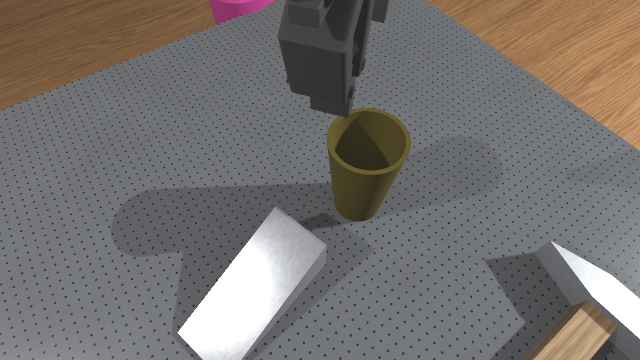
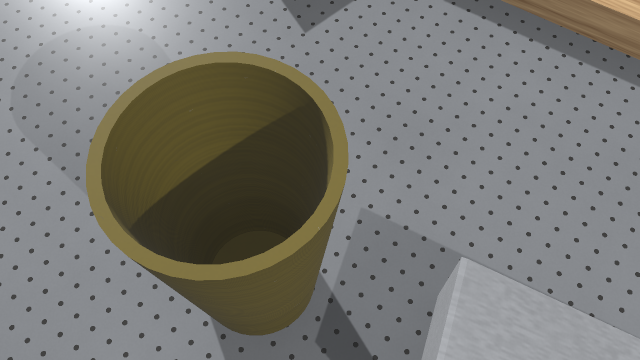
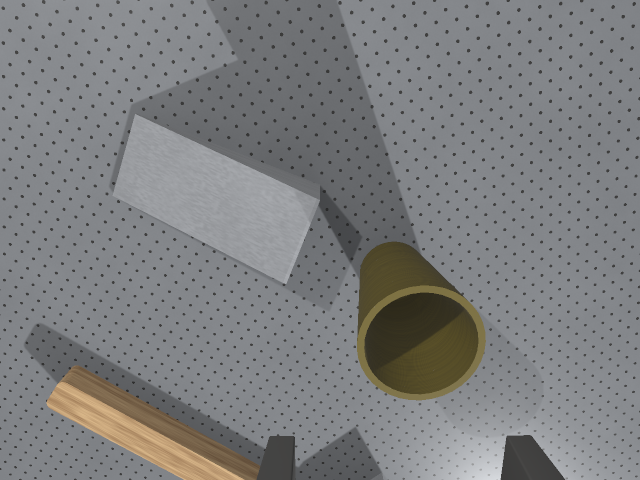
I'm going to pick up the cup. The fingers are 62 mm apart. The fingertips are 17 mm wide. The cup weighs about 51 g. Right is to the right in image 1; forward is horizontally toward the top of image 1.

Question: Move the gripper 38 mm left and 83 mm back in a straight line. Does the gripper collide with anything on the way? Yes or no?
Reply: No
